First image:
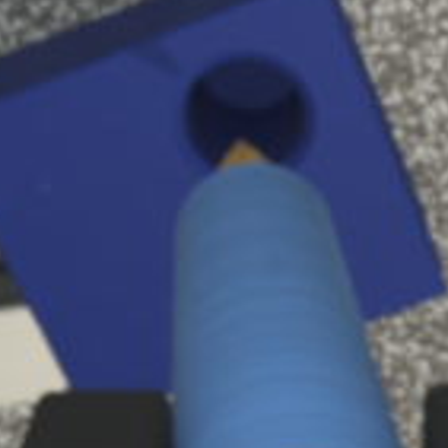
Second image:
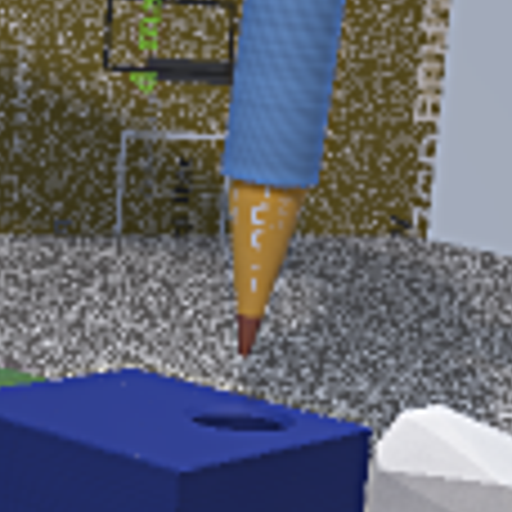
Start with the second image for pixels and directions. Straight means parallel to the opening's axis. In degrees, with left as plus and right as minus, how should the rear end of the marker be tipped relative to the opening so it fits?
+3°
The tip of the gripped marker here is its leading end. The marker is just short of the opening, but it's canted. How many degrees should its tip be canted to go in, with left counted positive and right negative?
-3°
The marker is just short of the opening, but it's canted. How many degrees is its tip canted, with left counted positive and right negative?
+3°
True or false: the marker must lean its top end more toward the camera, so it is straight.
False
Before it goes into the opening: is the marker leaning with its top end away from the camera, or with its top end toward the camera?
toward
